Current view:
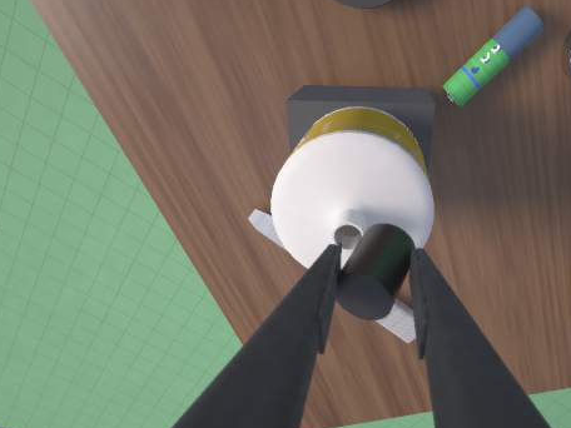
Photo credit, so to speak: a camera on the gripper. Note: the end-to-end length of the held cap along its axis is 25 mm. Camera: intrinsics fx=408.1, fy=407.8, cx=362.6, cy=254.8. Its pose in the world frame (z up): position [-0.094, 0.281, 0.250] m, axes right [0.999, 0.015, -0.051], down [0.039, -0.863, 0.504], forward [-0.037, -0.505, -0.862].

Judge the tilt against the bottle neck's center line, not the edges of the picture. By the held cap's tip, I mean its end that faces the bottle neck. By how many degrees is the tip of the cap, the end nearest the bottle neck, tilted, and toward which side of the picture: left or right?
17° to the right
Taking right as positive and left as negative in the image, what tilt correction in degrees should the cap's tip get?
-17°
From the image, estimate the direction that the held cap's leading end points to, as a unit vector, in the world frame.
[0.31, 0.17, -0.94]
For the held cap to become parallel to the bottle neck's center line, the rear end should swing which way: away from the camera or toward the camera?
Toward
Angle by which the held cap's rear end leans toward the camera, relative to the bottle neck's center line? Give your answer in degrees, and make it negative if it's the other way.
-11
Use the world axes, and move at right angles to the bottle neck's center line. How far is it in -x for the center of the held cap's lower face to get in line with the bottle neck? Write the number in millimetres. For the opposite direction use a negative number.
13.8
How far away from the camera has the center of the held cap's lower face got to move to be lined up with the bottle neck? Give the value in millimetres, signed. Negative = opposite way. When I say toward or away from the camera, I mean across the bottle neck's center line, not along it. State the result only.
1.2
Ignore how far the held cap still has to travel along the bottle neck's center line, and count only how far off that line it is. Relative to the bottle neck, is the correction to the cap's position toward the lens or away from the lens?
Away from the lens
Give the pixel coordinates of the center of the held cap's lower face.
(389, 245)
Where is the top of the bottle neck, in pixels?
(348, 237)
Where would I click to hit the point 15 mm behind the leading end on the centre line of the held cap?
(373, 275)
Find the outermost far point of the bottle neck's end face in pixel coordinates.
(347, 252)
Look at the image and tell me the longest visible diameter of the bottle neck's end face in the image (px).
34
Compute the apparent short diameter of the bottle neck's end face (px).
30
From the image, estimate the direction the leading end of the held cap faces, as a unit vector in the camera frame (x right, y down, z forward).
[0.36, -0.61, 0.71]
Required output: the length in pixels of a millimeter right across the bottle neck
3.0
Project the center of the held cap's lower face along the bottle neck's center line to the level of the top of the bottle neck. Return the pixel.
(388, 237)
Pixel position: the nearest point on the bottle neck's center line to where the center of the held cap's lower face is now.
(346, 245)
